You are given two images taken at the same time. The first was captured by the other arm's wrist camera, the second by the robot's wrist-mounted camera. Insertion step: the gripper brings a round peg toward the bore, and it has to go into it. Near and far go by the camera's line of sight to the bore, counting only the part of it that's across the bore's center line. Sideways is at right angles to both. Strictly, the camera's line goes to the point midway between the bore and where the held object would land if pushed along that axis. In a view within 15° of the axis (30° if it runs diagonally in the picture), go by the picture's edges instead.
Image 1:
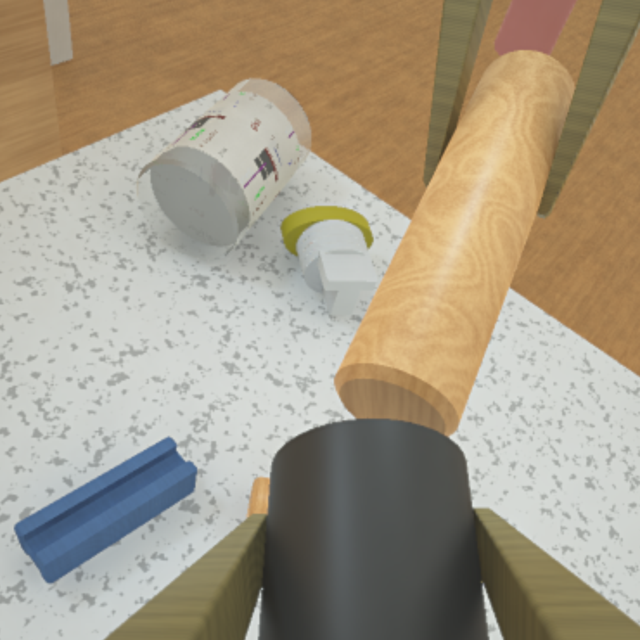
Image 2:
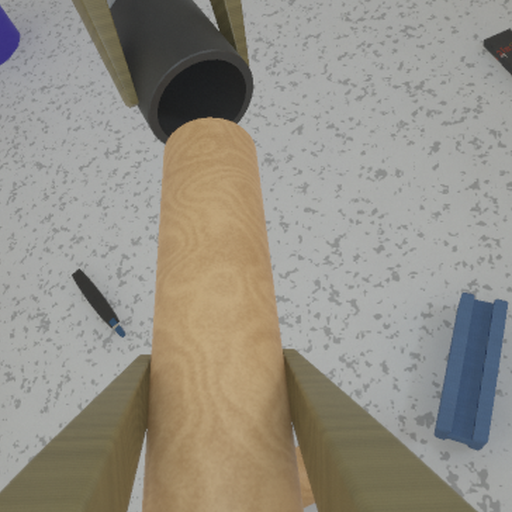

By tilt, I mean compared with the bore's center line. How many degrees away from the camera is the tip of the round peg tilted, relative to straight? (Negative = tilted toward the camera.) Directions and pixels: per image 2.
15°
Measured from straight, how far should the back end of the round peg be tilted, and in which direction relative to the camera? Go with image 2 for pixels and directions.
15°, away from the camera
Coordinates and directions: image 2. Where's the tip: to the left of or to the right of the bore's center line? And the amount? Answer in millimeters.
left, 6 mm
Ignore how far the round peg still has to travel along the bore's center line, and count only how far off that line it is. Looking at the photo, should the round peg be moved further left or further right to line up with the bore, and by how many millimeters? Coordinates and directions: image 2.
Further right, 6 mm
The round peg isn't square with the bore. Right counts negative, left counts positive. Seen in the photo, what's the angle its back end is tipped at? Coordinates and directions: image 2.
18°
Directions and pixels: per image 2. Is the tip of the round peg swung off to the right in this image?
Yes.
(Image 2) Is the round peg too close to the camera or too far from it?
Too far
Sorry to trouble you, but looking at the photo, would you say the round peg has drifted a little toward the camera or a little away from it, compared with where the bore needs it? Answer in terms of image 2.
away
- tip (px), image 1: [391, 412]
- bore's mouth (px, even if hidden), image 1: [368, 470]
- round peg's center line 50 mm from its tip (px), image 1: [467, 233]
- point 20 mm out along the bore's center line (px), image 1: [366, 379]
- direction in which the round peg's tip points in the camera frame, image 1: [-0.37, 0.81, -0.45]
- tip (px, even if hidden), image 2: [209, 152]
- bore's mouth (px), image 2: [202, 103]
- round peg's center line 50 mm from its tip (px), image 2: [214, 294]
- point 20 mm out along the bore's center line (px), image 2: [232, 145]
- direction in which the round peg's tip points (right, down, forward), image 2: [-0.02, -0.74, 0.68]
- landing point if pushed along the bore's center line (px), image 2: [188, 120]
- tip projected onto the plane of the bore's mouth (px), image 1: [395, 482]
